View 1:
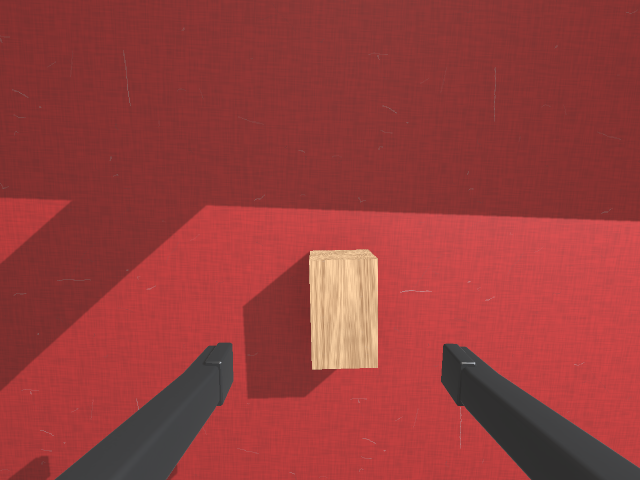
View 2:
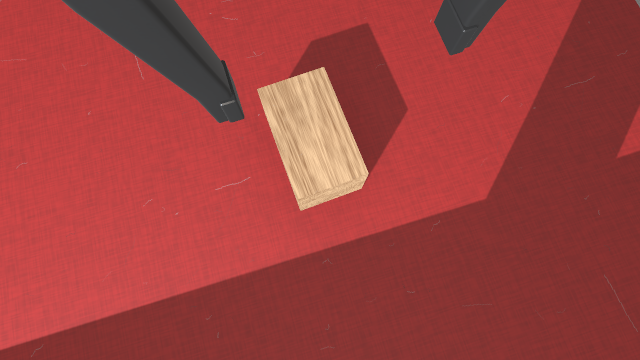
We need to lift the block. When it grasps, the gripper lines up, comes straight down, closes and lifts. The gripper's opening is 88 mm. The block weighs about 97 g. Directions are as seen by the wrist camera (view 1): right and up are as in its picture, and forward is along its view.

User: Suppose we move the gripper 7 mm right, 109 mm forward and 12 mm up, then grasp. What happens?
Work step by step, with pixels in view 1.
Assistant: Open fingertips: (281, 291) and (396, 292)
Their height above the table: 23 mm
Way in: clear.
The fingers overlap it by 19 mm from their tips.
Width at the pads: 48 mm
Once gripped, the pads press on it head-on.
Weight: about 97 g
Center of mass: (341, 305), 12 mm horizontally from the middle of where it's gripped
The pads can hold that.
Answer: It's held firmly, and lifts cleanly.

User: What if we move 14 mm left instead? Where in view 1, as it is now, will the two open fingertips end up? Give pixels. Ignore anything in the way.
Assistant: (200, 362) and (408, 363)

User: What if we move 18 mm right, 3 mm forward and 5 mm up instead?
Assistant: (278, 347) and (481, 348)

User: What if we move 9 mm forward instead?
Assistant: (238, 354) and (434, 355)

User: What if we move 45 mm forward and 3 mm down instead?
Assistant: (255, 336) and (411, 337)
